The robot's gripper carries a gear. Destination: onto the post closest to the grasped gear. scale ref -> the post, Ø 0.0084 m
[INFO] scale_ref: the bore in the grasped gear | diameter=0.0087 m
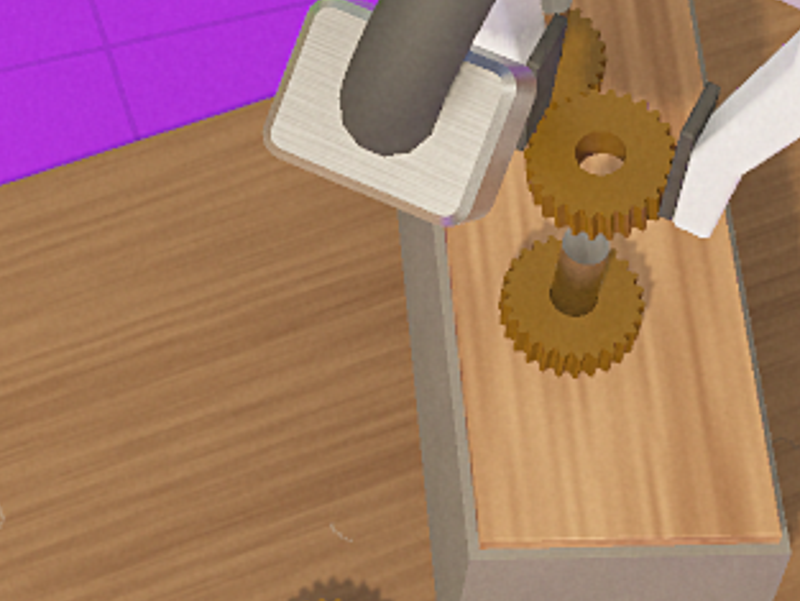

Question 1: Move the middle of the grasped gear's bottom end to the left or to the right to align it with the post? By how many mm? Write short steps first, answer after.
Leading end at (602, 175), post at (585, 244)
Gap along the axis ≈ 22.8 mm
Pushed straight on, it lands at (585, 244)
Its miss has a component of 0.0 px to the left
Scale that way ≈ 5.77 px/mm
Offset = 0.0 / 5.77 = 0.0 mm
Answer: 0.0 mm

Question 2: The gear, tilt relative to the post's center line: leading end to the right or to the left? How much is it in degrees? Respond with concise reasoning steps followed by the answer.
Leading end at (602, 175)
10 mm back along its center line: (600, 143)
If it were straight, that would be at (610, 143)
The difference has a component of 9.7 px to the left
At about 6.03 px/mm, that's 9.7 / 6.03 = 1.6 mm
Its upper end leans asin(1.6 / 10) = 9° that way, so its leading end points to the right
Answer: 9 deg right

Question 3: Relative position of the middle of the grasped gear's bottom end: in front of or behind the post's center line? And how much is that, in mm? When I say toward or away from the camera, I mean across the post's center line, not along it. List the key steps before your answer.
Leading end at (602, 175), post at (585, 244)
Gap along the axis ≈ 22.8 mm
Pushed straight on, it lands at (585, 244)
Its miss has a component of 0.0 px away from the viewer
Scale that way ≈ 4.84 px/mm
Offset = 0.0 / 4.84 = 0.0 mm
Answer: 0.0 mm

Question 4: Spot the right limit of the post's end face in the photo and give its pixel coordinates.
(609, 250)

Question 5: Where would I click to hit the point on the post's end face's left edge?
(562, 238)

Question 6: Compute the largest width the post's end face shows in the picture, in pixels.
48

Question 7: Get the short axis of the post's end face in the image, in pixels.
40

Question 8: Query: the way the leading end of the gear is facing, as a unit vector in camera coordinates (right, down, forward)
[0.16, 0.63, 0.76]

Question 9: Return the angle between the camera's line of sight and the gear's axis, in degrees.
32
